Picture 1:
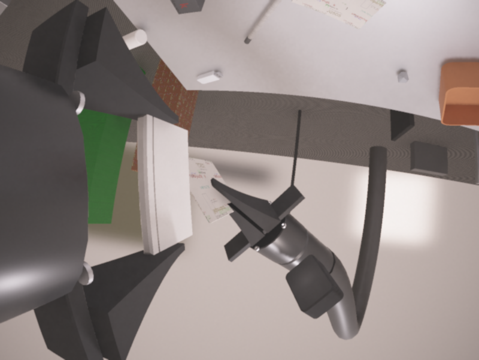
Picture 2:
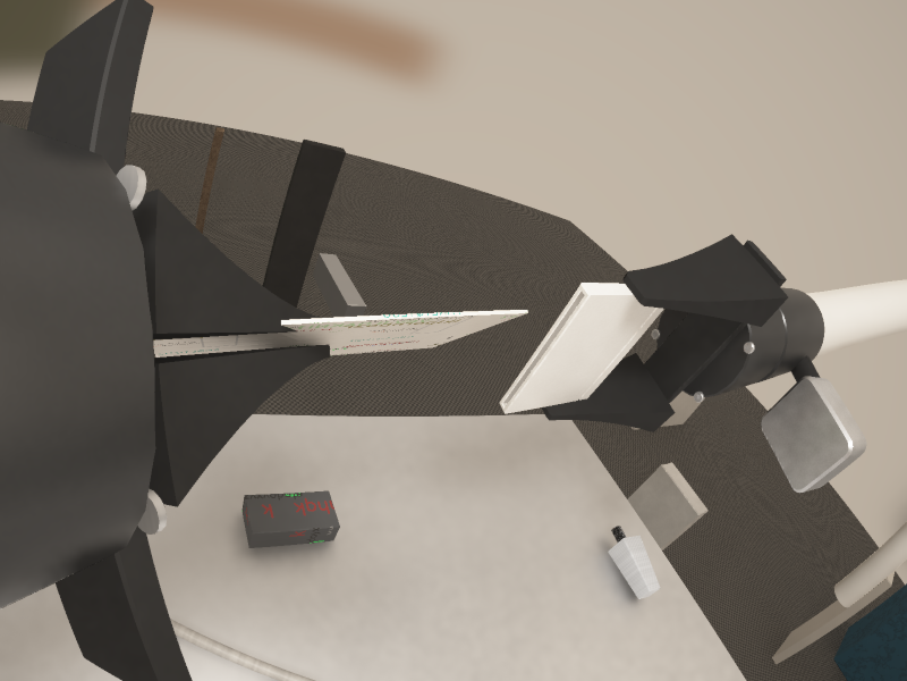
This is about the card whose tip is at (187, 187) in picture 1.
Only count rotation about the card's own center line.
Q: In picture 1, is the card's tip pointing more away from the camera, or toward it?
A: Toward
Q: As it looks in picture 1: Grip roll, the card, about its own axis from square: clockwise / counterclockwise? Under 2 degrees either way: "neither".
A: Clockwise
